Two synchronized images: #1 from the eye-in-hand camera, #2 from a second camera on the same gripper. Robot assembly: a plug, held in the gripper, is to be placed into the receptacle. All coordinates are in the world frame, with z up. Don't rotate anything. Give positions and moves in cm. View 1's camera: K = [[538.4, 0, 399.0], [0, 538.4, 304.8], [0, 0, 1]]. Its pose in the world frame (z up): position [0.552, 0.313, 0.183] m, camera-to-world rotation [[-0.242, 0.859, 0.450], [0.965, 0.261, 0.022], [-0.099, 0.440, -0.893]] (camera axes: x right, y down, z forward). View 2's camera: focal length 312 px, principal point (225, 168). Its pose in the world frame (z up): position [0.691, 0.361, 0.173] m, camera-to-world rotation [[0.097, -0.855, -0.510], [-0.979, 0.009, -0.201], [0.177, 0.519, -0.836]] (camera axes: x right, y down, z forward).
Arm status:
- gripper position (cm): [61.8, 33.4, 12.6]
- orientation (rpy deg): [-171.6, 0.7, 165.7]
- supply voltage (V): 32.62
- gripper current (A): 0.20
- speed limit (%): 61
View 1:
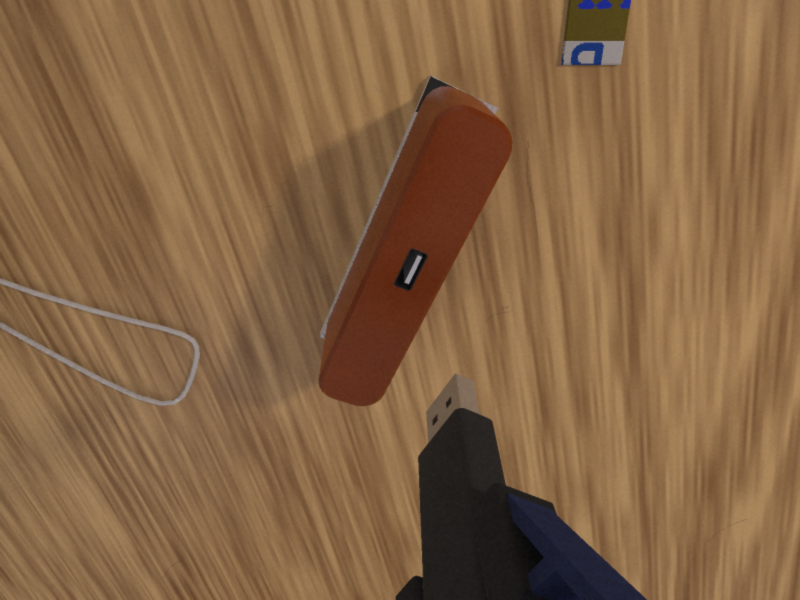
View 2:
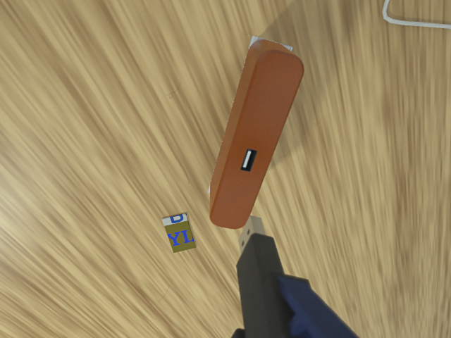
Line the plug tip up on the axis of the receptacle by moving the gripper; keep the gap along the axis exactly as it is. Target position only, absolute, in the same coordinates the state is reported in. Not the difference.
[61.7, 32.9, 12.7]
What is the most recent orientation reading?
[-171.6, 0.7, 165.7]
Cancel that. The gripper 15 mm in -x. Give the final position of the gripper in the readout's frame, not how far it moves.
[60.3, 33.4, 12.6]
